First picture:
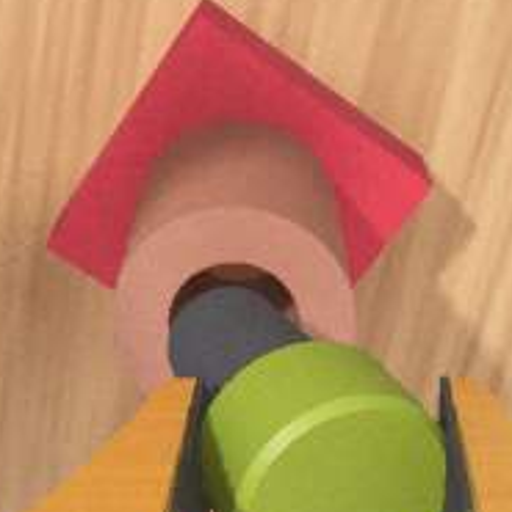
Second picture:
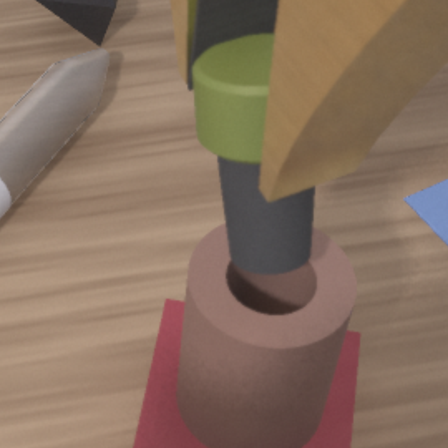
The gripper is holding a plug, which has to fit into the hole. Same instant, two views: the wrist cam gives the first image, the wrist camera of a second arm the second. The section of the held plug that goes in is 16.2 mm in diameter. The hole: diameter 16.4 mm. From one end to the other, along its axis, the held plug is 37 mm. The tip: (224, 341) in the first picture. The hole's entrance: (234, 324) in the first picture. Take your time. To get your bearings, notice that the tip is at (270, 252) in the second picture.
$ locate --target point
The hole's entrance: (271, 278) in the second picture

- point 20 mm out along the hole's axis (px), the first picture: (231, 396)
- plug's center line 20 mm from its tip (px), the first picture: (286, 422)
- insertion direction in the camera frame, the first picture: [-0.05, -0.49, 0.87]
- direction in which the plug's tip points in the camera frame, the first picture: [-0.38, -0.49, 0.78]
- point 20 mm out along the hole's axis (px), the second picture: (284, 206)
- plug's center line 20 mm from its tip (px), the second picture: (266, 151)
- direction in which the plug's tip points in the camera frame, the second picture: [0.13, 0.86, 0.50]
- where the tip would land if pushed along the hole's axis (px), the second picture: (264, 285)
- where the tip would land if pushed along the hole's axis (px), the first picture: (226, 309)

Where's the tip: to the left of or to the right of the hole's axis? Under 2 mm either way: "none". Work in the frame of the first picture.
none

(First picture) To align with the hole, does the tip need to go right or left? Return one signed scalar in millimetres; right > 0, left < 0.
+1

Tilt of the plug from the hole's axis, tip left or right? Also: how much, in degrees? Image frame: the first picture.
20° left

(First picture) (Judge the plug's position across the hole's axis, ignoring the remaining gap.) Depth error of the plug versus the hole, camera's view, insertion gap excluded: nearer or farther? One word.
nearer

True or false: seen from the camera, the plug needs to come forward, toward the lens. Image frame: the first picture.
False
